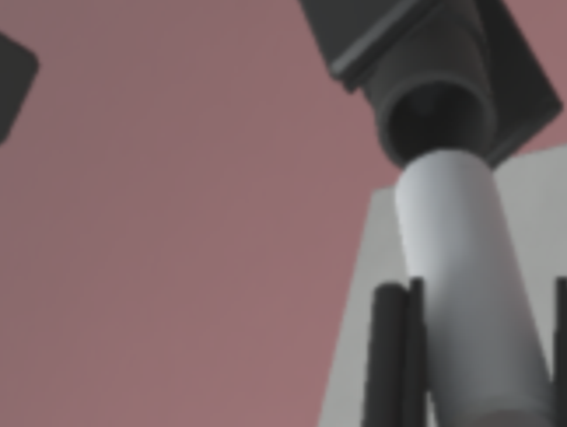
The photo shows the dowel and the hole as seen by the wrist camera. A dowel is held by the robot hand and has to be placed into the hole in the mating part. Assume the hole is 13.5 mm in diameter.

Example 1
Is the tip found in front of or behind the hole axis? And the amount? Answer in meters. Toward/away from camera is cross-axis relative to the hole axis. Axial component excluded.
behind, 0.0032 m

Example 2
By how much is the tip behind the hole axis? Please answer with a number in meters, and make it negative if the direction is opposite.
0.0032

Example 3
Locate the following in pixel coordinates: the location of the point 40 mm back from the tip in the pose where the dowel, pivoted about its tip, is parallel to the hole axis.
[486, 377]

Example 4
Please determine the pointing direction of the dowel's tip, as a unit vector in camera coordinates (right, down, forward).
[-0.13, -0.61, 0.78]

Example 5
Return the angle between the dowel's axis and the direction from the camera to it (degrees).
33 degrees

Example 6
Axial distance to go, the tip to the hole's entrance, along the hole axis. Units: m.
0.0111 m

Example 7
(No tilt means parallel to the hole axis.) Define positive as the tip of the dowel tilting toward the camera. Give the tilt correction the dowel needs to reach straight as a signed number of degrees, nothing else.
-3

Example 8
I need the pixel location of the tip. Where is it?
[445, 189]

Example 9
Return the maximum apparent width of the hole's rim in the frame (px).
101 px

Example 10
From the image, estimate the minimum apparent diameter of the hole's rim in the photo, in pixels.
89 px

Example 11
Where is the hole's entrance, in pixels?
[437, 127]

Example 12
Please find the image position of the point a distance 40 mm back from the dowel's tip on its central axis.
[491, 390]

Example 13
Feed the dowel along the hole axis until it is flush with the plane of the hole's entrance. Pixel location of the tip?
[436, 148]

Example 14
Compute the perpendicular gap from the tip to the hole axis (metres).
0.0033 m
